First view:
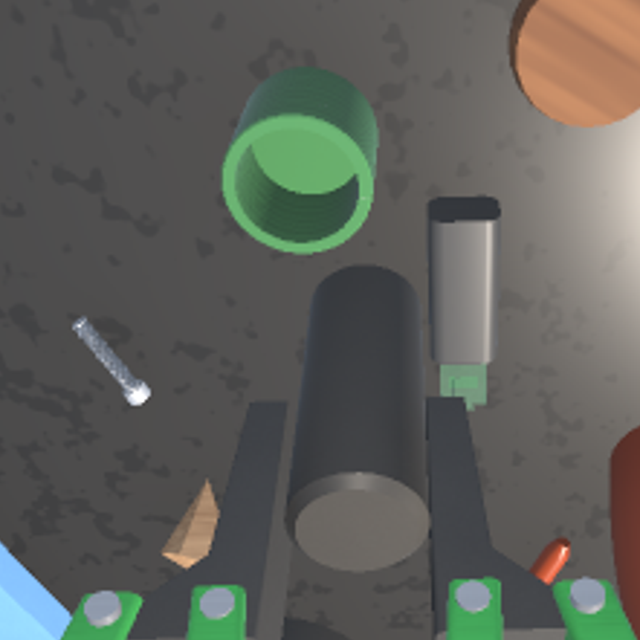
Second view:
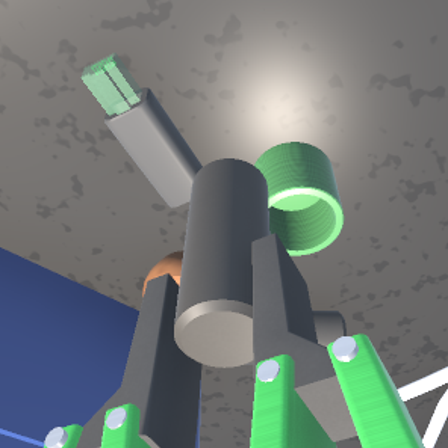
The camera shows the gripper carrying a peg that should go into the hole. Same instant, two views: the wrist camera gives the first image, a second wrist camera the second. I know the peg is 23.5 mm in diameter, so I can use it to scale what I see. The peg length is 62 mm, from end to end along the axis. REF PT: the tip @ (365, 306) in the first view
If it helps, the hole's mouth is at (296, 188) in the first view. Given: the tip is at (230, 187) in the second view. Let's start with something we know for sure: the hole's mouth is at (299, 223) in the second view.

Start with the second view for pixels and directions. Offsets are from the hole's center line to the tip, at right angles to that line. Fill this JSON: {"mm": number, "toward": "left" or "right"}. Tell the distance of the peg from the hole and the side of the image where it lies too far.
{"mm": 21, "toward": "left"}
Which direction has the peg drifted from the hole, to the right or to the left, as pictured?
It has drifted to the left.
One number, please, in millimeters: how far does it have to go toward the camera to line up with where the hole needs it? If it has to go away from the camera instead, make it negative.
-20 mm
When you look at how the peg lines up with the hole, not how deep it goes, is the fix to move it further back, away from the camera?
Yes
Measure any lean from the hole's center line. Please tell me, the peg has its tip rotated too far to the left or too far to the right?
Too far to the right.
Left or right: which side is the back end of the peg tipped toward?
Left
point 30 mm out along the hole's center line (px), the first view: (277, 265)
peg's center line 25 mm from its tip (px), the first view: (362, 382)
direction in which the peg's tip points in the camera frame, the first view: [-0.02, -0.63, 0.78]
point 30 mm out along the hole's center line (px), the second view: (309, 287)
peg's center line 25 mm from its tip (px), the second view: (228, 238)
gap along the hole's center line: 3 mm
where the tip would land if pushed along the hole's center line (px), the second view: (230, 181)
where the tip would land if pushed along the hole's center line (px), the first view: (366, 298)
